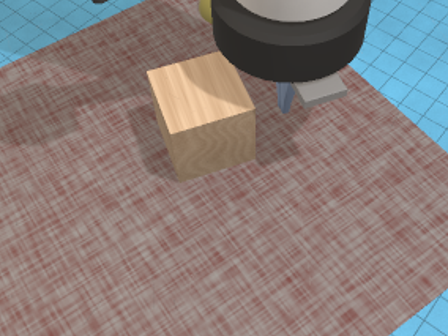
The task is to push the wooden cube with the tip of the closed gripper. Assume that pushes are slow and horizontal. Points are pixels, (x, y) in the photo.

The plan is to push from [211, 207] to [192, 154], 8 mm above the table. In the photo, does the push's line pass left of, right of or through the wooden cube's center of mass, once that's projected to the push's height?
Left of it

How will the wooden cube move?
It slides, and turns clockwise by about 25° (seen from above).
